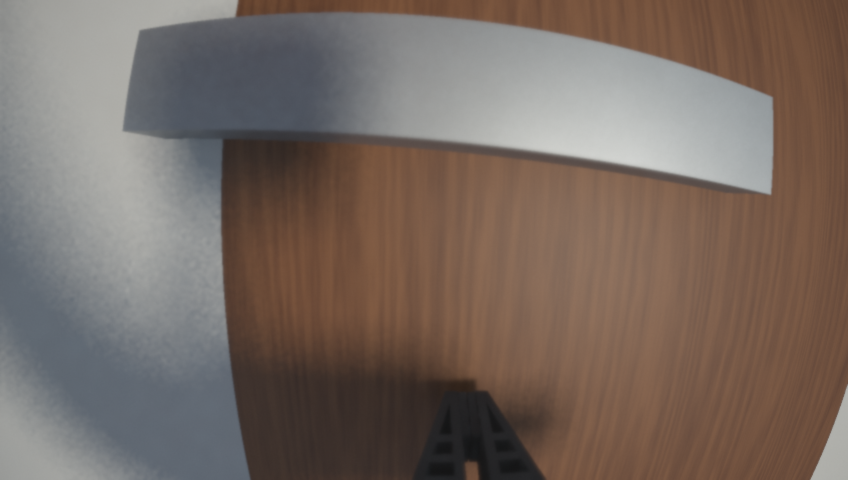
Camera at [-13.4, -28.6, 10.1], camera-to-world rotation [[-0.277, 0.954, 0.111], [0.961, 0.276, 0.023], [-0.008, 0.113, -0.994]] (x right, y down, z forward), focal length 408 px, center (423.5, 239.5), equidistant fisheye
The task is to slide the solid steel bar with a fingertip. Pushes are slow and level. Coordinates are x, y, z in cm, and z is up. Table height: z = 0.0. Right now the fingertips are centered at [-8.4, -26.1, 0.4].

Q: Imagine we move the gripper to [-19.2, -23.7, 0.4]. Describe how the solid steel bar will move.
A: It slides, and turns counterclockwise by about 25° (seen from above).
